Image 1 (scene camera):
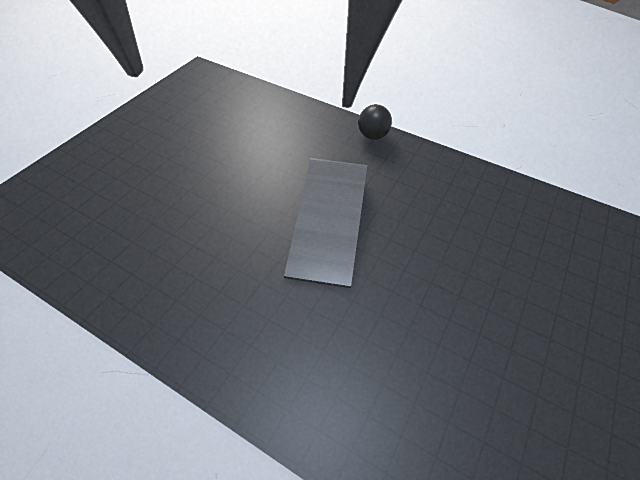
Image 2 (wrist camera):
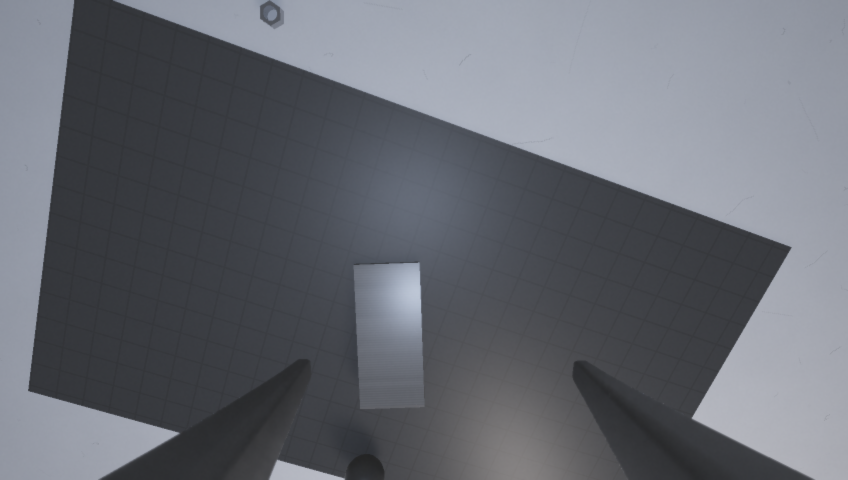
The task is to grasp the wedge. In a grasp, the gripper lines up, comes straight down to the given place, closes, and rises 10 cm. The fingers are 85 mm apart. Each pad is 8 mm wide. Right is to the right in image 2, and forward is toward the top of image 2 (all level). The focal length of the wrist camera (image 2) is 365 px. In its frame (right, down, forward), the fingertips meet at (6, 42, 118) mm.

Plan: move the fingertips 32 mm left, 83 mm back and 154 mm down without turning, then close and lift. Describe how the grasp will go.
It's held firmly, and lifts cleanly.
